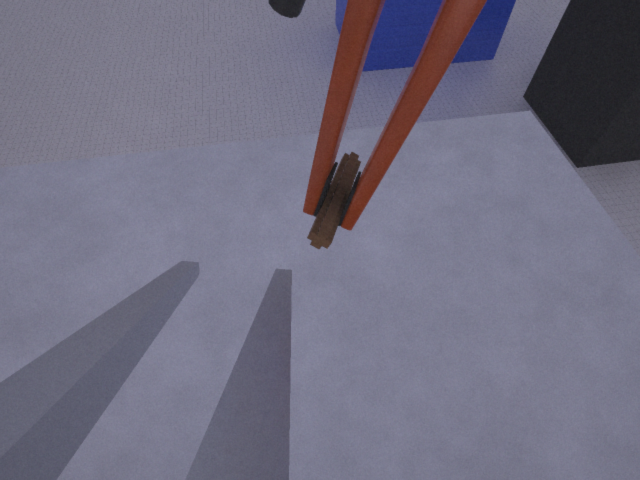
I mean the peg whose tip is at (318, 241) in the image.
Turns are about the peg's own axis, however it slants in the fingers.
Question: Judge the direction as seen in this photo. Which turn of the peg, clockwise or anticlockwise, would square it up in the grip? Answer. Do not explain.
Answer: Anticlockwise
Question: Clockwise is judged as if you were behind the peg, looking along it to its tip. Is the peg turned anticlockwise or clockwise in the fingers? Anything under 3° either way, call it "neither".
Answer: Anticlockwise
